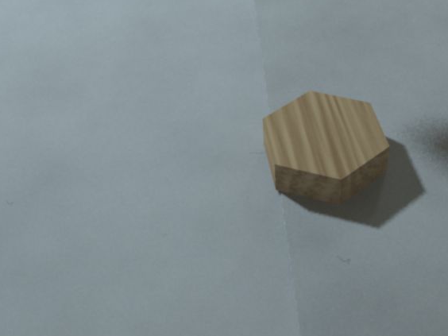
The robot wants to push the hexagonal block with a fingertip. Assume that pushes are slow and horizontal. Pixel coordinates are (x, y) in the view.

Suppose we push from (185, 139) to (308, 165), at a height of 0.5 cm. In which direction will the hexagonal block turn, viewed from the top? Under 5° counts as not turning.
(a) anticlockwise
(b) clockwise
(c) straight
a
